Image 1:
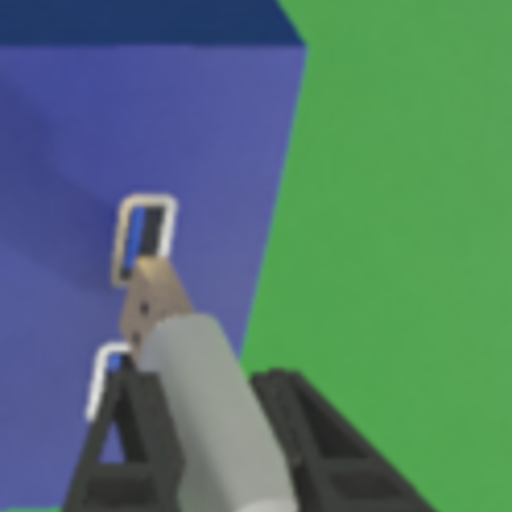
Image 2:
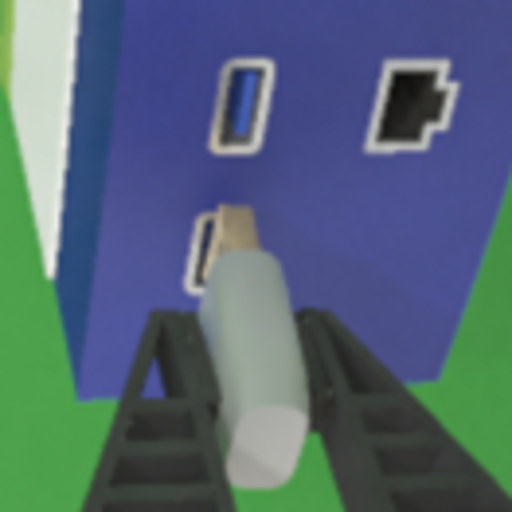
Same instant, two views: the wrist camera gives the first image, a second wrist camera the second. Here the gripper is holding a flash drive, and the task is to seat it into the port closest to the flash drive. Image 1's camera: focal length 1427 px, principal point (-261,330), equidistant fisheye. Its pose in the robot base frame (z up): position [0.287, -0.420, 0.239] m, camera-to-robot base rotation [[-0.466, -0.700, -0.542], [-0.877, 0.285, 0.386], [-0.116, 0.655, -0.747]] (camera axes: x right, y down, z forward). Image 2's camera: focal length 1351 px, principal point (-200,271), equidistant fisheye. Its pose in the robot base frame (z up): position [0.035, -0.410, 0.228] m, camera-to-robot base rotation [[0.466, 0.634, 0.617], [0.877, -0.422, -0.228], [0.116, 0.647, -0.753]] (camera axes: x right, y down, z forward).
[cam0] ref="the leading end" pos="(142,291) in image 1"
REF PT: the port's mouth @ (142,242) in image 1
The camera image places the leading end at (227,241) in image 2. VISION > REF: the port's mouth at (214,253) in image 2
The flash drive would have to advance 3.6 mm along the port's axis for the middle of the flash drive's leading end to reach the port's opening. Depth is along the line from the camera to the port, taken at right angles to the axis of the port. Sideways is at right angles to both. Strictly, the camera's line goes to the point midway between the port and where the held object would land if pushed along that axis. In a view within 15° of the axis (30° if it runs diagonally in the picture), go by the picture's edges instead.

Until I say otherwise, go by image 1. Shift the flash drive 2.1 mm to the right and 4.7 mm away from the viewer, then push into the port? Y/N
No. That move goes the wrong way. Tilt the flash drive's rear end 5° to the left and 6° toward the viewer, pivoting on its leading end. Twist it 3° anticlockwise, as seen from its rear end. Move the flash drive 2.1 mm to the right and 4.7 mm toward the viewer. Then push it straight in.

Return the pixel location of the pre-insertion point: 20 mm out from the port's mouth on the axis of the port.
(178,346)

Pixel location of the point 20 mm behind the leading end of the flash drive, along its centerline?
(195,405)

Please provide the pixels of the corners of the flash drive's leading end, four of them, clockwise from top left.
(135,257), (167,255), (149,323), (117,326)

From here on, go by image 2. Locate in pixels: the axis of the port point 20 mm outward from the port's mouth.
(248,352)

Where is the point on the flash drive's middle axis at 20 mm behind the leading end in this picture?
(245,335)

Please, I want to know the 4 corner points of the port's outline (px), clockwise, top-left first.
(204,219), (238,218), (224,285), (191,287)

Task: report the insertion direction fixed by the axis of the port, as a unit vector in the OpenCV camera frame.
[0.00, -0.66, 0.76]

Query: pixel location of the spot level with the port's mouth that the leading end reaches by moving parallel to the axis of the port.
(221,224)

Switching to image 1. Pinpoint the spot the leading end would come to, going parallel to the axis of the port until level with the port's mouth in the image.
(136,274)

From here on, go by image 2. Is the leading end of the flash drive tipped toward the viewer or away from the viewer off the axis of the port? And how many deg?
7° away

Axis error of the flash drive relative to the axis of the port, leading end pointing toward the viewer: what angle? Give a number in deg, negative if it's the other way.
-7
